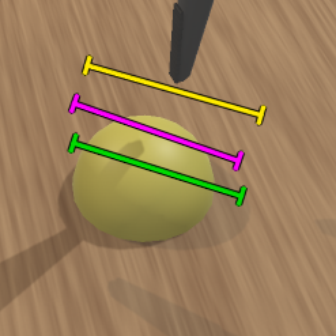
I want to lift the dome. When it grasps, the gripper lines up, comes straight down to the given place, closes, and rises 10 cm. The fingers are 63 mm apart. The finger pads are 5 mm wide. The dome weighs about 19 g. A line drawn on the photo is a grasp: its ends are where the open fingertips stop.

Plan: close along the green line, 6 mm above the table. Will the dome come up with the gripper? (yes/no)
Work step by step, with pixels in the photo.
Open fingertips: (73, 143) and (241, 196)
Way in: clear.
The fingers overlap it by 19 mm from their tips.
Width at the pads: 47 mm
Once gripped, the pads press on it about 15° from head-on.
Weight: about 19 g
Center of mass: (143, 168), 4 mm horizontally from the middle of where it's gripped
The pads can hold that.
Answer: yes
